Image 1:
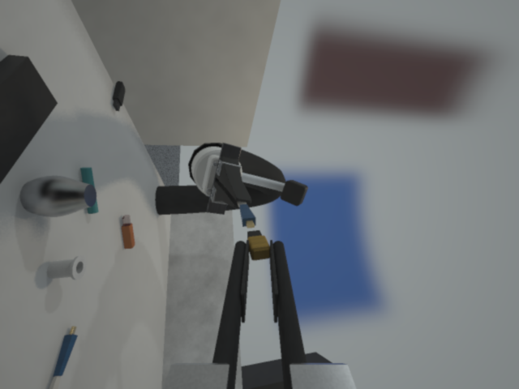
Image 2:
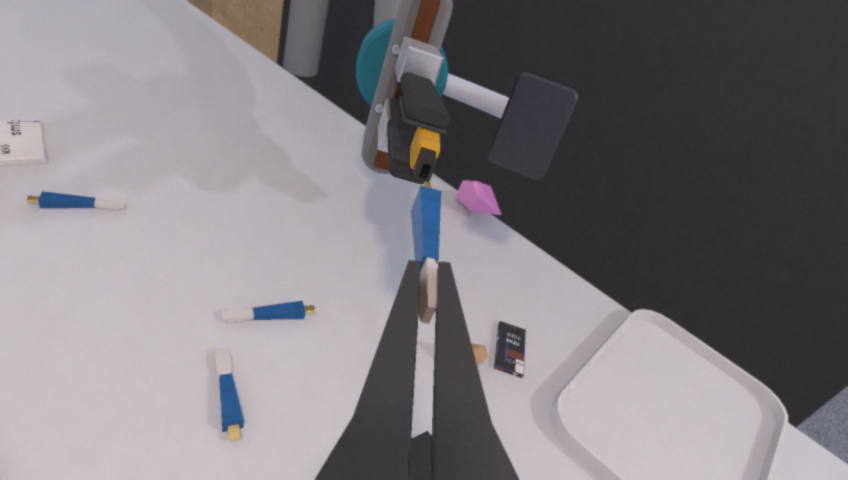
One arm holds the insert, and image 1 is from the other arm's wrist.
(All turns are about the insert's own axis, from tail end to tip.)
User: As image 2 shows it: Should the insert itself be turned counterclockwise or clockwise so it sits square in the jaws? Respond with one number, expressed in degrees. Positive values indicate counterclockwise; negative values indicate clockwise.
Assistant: 17
